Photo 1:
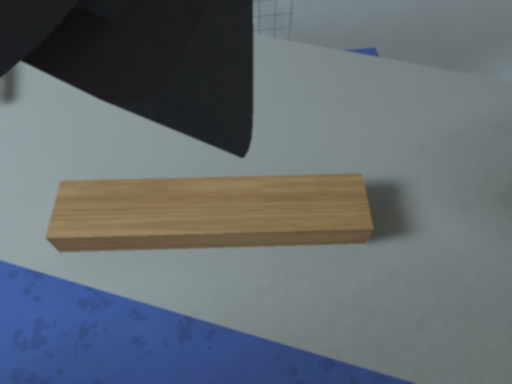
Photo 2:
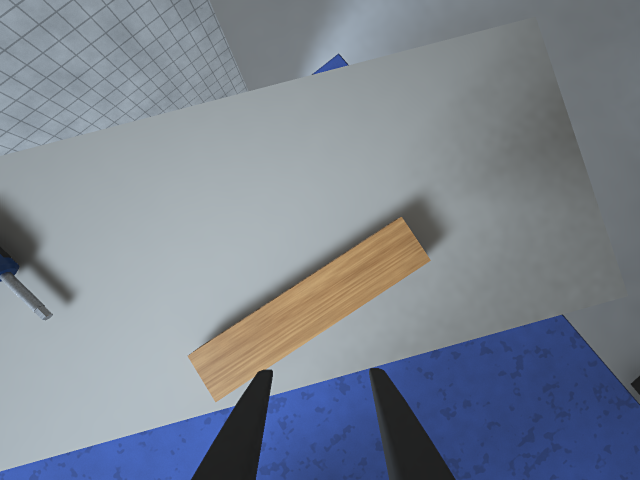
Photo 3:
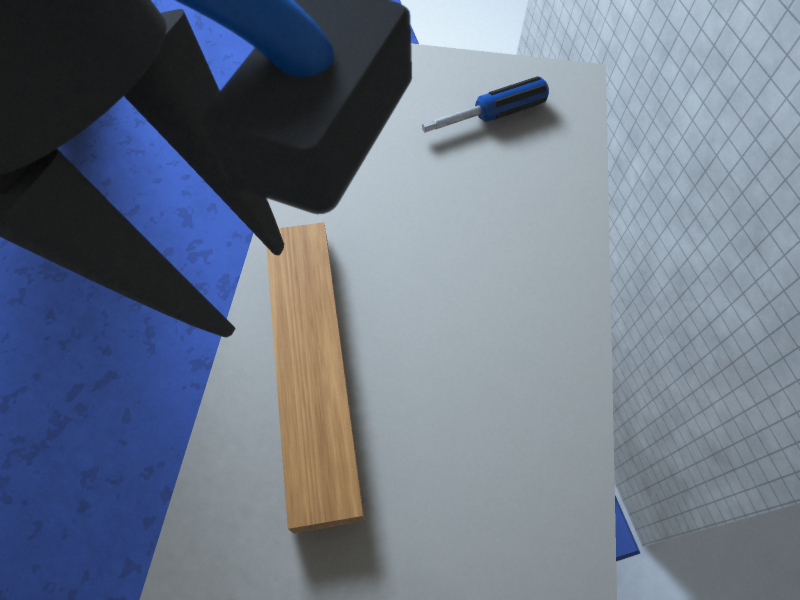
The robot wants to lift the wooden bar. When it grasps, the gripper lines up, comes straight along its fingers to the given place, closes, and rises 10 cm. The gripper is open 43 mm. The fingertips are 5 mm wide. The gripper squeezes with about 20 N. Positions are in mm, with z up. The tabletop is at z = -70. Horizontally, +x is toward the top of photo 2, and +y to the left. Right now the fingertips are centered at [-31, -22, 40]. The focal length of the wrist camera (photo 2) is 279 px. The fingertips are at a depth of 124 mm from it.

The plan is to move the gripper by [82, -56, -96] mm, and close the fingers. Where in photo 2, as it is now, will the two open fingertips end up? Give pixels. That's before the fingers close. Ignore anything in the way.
[363, 218] and [416, 217]

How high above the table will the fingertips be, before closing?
14 mm

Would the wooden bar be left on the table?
Yes

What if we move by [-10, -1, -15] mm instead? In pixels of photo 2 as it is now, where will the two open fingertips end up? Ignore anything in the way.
[280, 381] and [366, 380]

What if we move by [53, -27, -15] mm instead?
[331, 253] and [415, 252]

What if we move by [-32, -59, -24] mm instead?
[392, 415] and [474, 414]

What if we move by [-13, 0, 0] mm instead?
[272, 403] and [369, 402]
